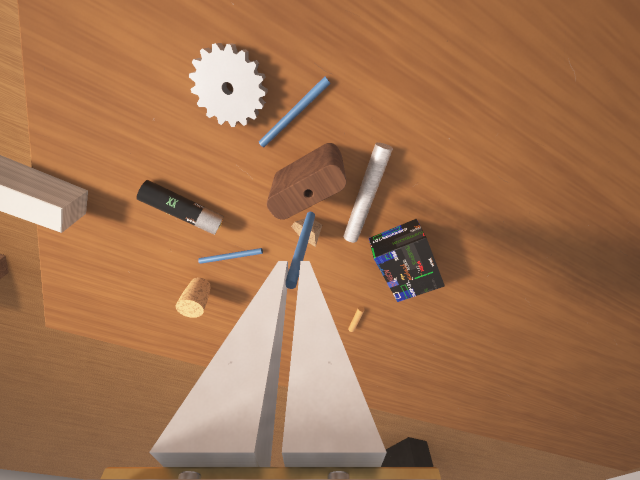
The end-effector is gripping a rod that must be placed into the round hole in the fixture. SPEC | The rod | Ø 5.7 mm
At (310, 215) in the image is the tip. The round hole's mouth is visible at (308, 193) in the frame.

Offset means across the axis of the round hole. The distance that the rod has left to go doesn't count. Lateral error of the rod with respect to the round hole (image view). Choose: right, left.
Right

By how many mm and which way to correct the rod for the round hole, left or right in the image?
2.2 mm left

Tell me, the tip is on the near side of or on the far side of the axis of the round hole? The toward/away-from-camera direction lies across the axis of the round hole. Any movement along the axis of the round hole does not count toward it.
far side

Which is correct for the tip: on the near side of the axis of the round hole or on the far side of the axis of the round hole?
far side

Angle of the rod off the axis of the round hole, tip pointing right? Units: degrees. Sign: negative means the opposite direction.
8

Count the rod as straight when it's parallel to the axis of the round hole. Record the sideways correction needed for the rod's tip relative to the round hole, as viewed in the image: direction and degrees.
Left, 8°

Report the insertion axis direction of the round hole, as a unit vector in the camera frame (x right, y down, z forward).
[0.00, -0.60, 0.80]

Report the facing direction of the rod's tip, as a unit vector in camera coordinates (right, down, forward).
[0.13, -0.60, 0.79]

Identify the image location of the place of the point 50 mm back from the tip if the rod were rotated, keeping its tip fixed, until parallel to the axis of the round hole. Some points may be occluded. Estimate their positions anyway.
(308, 265)

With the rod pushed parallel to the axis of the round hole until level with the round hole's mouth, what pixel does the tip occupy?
(311, 206)

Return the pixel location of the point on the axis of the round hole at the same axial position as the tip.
(308, 202)
